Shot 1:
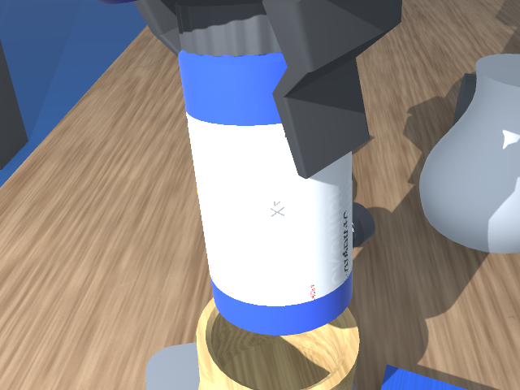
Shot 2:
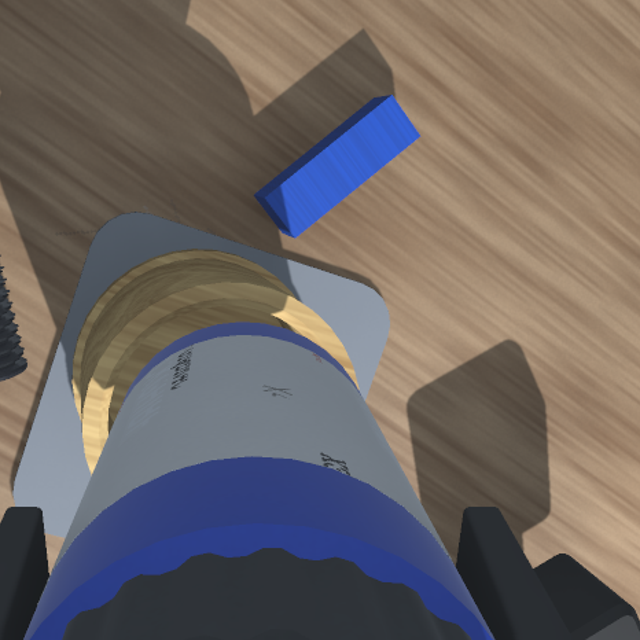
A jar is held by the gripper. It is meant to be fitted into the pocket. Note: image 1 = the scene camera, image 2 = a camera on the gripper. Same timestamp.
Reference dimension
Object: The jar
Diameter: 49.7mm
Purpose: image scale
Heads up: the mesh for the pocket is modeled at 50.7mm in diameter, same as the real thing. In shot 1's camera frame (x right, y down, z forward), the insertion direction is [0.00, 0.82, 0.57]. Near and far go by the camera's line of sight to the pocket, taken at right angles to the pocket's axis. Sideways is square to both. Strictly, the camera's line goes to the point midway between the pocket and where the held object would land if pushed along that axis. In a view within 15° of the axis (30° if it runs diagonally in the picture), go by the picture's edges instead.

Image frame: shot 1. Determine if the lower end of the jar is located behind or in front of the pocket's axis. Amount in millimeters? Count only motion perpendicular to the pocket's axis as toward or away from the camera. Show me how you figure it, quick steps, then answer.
Shot 1: leading end at (282, 293), pocket at (277, 330)
Shot 2: leading end at (243, 444), pocket at (225, 422)
Let g be the gap along the axis, d the offset away from shot 1's camera, and s the offset to the right in shot 1
s ≈ 1.4 mm
In shot 1 it looks 13.2 mm out along the axis: 0.65 g + 0.76 d = 13.2
In shot 2 it looks 5.4 mm out along the axis: 0.36 g - 0.82 d - 0.44 s = 5.4
Solving: g = 19.1 mm, d = 1.0 mm
Final answer: Behind, 1.0 mm
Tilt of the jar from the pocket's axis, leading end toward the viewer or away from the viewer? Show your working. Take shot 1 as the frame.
If it were straight, the jar would be seen about 45° from end-on
It's seen about 54° from end-on
Its rear end leans 54 - 45 = 9° away from the viewer, so its leading end points toward the viewer
Final answer: Toward
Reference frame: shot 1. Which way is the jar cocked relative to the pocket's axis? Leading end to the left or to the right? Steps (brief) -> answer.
Leading end at (282, 293)
50 mm back along its center line: (272, 164)
If it were straight, that would be at (288, 176)
The difference has a component of 16.0 px to the left
At about 3.19 px/mm, that's 16.0 / 3.19 = 5.0 mm
Its rear end leans asin(5.0 / 50) = 6° that way, so its leading end points to the right
Final answer: Right
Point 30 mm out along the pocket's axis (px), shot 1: (279, 272)
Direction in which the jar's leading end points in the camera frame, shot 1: [0.09, 0.90, 0.42]
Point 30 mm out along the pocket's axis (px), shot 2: (255, 474)
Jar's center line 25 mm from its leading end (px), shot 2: (245, 497)
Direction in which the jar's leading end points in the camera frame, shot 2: [0.00, -0.14, 0.99]
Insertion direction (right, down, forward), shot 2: [-0.18, -0.14, 0.97]
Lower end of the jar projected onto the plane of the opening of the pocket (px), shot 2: (225, 414)
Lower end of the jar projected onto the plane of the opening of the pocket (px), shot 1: (281, 328)
